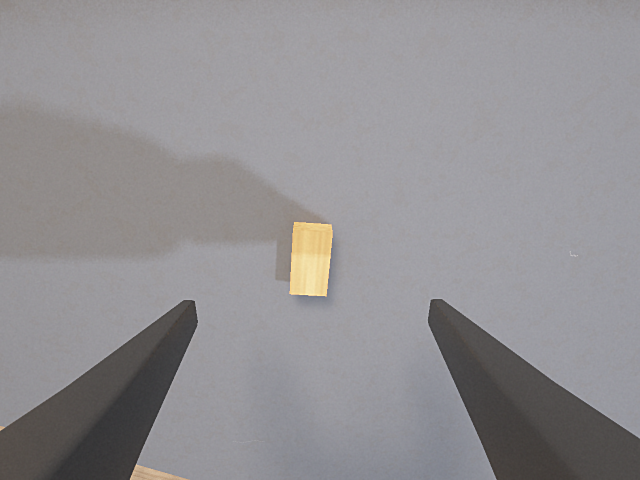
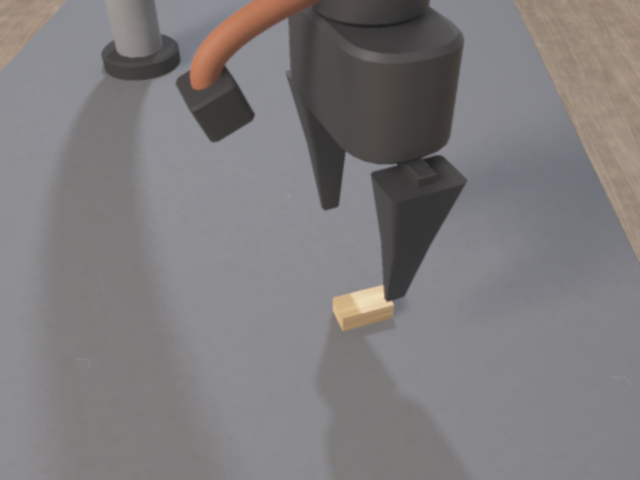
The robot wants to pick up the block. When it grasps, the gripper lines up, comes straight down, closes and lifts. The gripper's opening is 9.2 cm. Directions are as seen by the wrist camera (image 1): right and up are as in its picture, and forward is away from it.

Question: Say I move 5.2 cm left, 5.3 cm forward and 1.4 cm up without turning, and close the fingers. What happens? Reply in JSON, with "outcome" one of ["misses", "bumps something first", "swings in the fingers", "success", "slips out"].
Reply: {"outcome": "bumps something first"}
